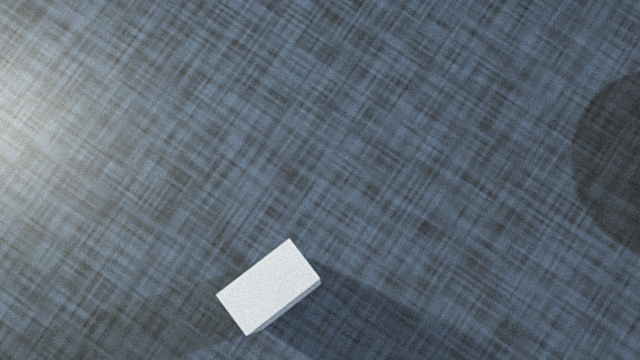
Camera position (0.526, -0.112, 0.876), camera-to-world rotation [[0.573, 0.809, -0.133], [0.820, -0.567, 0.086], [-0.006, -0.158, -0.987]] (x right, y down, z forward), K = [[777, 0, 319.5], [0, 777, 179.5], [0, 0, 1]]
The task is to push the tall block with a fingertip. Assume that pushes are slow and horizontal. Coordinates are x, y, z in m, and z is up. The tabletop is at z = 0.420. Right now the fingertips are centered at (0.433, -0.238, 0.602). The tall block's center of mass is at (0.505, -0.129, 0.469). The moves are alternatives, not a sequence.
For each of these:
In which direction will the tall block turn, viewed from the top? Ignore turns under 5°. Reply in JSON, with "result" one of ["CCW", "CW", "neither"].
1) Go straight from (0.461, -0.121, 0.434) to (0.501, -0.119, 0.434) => {"result": "CW"}
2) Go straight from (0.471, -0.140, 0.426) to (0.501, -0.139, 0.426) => {"result": "CCW"}
